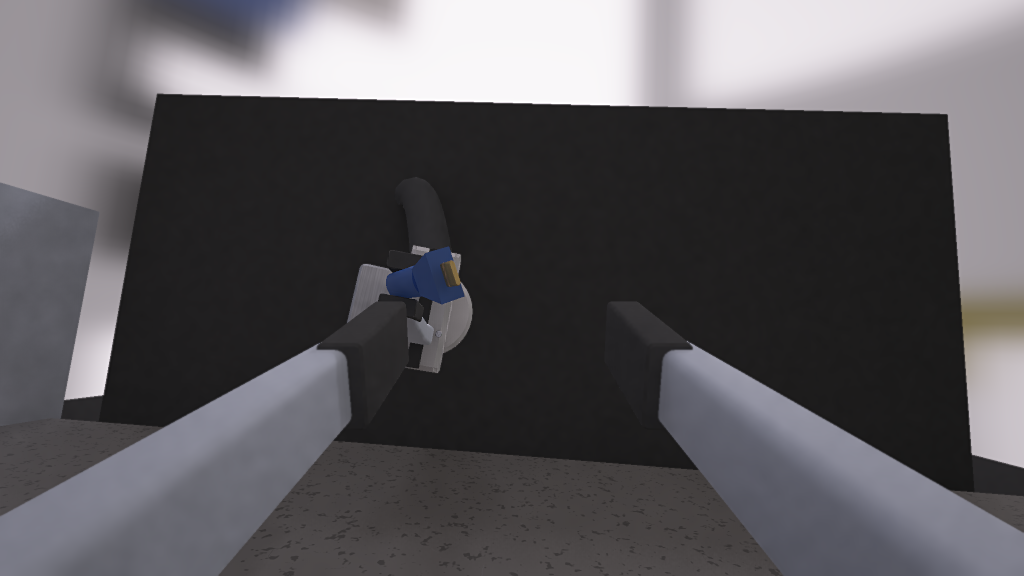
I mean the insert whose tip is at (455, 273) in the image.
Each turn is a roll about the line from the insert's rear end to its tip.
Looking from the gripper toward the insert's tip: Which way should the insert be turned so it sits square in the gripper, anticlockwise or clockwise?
Anticlockwise

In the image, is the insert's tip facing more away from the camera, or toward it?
Toward

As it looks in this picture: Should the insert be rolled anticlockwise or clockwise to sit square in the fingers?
Clockwise

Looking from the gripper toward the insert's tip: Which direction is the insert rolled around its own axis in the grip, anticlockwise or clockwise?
Clockwise

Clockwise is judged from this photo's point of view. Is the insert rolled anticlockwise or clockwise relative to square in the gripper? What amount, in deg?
Anticlockwise, 31°
